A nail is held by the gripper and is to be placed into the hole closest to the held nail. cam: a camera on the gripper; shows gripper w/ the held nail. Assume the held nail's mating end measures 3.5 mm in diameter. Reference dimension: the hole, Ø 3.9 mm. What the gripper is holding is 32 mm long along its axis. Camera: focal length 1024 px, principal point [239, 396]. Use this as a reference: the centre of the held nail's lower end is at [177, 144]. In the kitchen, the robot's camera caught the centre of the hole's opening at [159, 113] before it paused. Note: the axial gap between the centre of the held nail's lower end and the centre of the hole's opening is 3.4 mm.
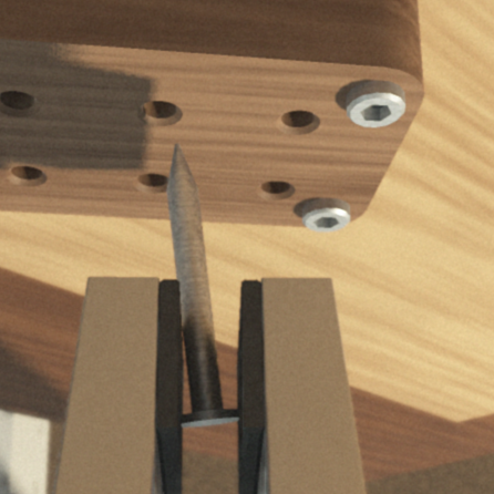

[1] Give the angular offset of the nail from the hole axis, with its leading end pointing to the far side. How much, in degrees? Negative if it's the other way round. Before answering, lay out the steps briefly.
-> If it were straight, the nail would be seen about 59° from end-on
It's seen about 70° from end-on
Its rear end leans 70 - 59 = 11° to the far side, so its leading end points to the near side
Final answer: -11

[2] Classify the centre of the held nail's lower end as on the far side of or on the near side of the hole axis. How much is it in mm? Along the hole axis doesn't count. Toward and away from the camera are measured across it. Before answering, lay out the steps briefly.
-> Leading end at [177, 144], hole at [159, 113]
Gap along the axis ≈ 3.4 mm
Pushed straight in, it lands at [177, 118]
Its miss has a component of 3.6 px to the far side
Scale that way ≈ 4.96 px/mm
Offset = 3.6 / 4.96 = 0.7 mm
Final answer: 0.7 mm to the far side

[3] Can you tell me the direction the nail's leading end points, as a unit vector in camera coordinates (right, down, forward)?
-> [-0.12, -0.99, 0.10]

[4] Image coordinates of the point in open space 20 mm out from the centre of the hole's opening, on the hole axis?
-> [156, 276]

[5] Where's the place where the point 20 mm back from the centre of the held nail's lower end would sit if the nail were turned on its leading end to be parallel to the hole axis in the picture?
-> [175, 308]

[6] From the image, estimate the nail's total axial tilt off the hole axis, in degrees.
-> 13
